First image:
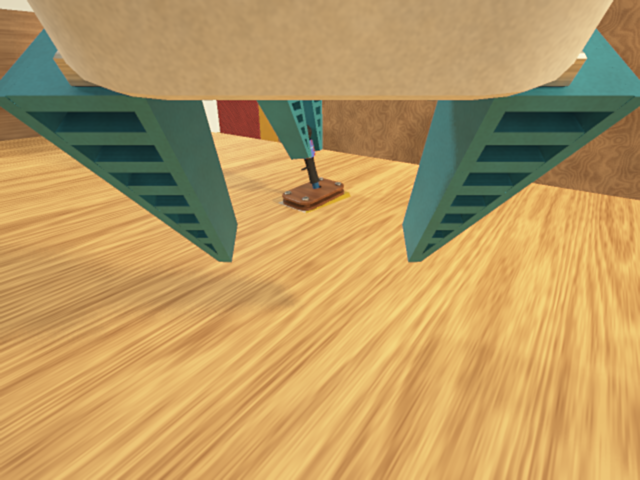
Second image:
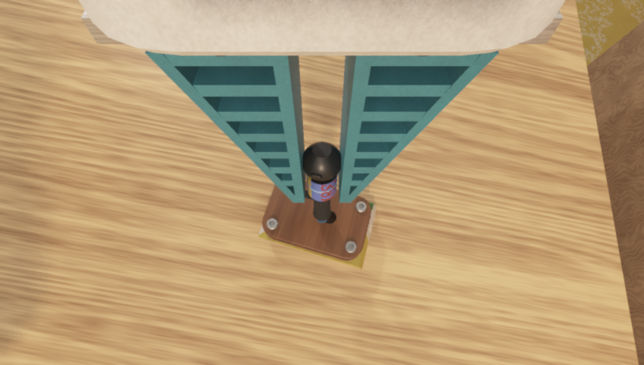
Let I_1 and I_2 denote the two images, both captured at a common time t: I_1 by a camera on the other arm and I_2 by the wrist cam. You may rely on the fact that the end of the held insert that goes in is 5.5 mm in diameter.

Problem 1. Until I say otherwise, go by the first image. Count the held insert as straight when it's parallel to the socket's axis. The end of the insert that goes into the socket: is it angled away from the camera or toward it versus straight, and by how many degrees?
Toward the camera, 4°

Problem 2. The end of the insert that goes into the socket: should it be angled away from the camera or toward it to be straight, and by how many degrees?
Away from the camera, 4°

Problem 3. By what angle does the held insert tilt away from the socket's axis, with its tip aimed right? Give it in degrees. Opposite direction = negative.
+10

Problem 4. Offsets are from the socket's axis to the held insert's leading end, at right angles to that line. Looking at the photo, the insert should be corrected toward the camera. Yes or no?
No

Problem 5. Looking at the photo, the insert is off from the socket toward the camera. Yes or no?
Yes

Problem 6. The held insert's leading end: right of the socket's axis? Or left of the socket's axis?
left

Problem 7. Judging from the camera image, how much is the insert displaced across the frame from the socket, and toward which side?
1.3 mm toward the left
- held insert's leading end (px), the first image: [316, 187]
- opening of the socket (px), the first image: [317, 186]
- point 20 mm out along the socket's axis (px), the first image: [316, 162]
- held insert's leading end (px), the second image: [322, 217]
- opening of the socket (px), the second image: [329, 217]
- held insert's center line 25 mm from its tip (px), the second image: [322, 189]
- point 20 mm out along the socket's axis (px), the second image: [331, 203]
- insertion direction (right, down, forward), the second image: [-0.02, 0.38, 0.93]
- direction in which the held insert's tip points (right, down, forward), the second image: [0.00, 0.54, 0.84]
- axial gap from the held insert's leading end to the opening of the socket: 0.6 mm
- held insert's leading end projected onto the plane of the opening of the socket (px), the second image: [321, 218]
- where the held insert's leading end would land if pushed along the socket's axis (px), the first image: [316, 188]

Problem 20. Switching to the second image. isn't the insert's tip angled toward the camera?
yes
